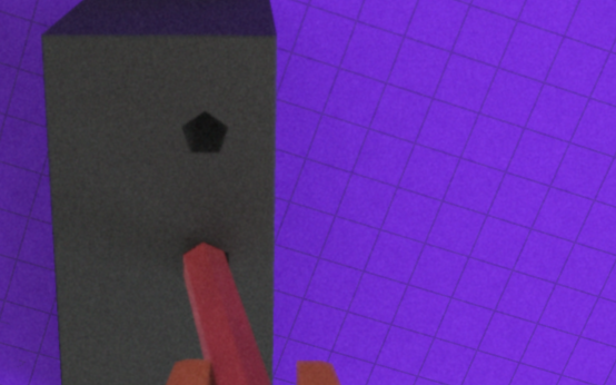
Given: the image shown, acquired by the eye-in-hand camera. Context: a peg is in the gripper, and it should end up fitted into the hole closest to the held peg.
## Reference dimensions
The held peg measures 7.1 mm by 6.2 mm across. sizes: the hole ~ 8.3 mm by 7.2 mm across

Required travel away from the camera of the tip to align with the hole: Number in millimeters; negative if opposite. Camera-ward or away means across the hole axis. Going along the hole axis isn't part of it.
0.9
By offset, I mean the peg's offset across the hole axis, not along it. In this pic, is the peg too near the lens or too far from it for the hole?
Too near
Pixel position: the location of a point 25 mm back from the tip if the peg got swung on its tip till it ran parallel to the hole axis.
(193, 359)
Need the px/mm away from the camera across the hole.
5.8
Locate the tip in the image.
(203, 262)
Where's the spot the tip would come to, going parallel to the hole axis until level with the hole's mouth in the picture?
(203, 260)
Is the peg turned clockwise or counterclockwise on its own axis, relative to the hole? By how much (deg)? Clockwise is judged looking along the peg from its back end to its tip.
0.0°
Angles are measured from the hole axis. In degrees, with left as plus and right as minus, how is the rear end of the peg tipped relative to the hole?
-11.2°
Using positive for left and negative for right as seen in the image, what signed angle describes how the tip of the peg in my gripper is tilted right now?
11.2°
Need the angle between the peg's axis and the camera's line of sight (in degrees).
29.8°
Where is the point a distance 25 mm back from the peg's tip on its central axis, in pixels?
(232, 359)
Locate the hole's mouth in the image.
(206, 265)
